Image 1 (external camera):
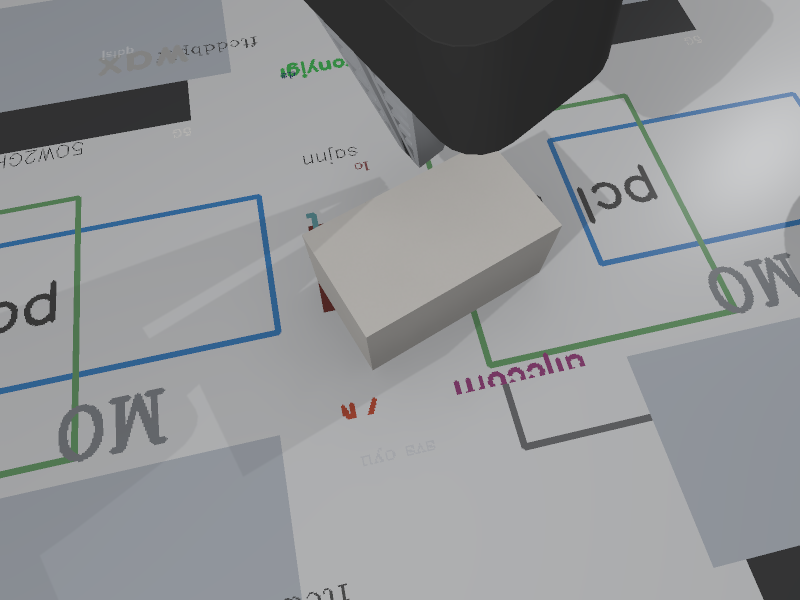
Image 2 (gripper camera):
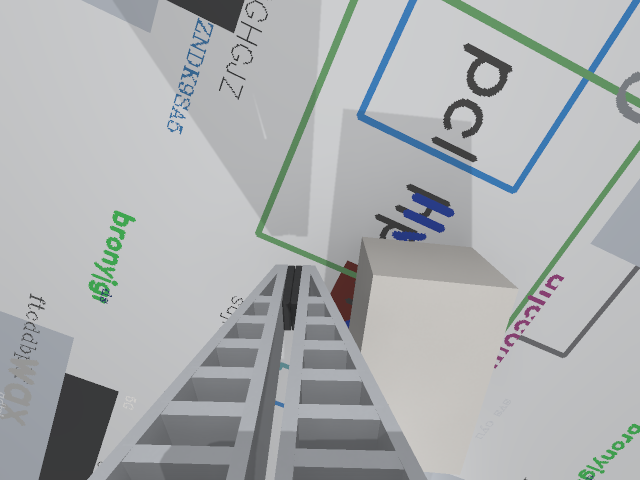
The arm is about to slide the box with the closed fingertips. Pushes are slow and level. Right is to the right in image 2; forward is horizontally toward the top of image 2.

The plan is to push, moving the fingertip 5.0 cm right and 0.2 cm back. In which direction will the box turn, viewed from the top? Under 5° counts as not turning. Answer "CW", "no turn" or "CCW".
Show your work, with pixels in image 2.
The push goes from [295, 278] to [440, 284].
In image 2, it goes mostly right.
The center of mass is at [409, 352]. Projected to the push's height, it's at [407, 347].
The push's line passes above the center of mass.
Pushing right, above the center of mass, turns it clockwise.
Answer: CW
